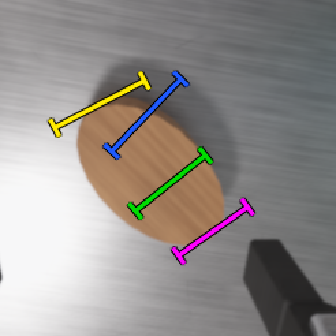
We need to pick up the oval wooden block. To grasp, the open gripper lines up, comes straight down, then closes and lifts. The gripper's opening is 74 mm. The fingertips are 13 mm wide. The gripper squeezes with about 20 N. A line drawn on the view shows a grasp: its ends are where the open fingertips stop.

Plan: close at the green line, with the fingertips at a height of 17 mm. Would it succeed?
No
